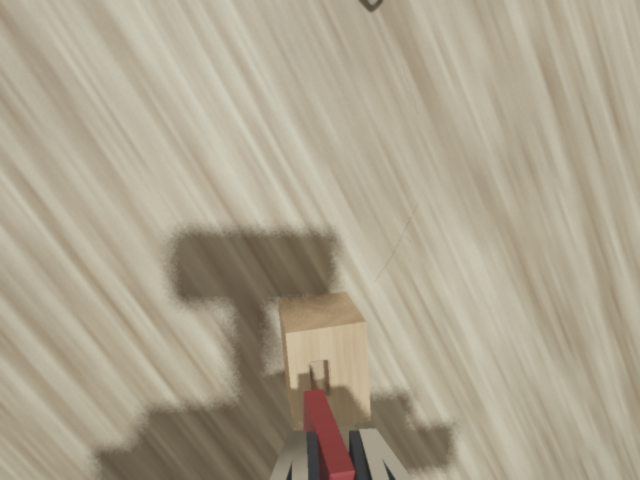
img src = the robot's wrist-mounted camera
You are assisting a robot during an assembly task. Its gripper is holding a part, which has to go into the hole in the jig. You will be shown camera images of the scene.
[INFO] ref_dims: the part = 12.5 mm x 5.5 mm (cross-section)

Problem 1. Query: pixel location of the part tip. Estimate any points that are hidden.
(313, 409)

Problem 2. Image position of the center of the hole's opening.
(320, 380)

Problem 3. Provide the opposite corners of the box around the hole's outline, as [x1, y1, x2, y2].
[309, 360, 330, 400]

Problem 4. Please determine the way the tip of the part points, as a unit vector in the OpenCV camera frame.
[-0.20, -0.21, 0.96]

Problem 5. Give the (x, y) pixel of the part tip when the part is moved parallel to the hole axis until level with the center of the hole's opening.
(302, 370)

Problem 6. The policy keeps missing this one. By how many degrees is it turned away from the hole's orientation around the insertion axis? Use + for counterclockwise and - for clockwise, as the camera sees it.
-5°

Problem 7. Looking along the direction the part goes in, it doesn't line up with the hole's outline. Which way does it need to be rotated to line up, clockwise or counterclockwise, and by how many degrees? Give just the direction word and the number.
counterclockwise 5

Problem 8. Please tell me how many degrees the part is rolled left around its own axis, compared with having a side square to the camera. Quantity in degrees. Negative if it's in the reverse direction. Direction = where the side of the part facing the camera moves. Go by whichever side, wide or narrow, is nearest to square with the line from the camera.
-16

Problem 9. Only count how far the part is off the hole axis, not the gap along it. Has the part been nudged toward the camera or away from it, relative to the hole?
Toward it

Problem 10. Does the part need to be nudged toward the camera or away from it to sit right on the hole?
Away from it

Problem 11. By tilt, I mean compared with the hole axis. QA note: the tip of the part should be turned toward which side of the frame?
Right

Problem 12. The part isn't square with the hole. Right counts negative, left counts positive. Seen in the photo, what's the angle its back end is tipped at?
-2°

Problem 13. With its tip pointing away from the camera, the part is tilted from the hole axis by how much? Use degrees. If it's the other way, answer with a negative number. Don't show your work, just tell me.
+1

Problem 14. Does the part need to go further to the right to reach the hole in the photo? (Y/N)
Y

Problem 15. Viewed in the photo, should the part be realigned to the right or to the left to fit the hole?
Right
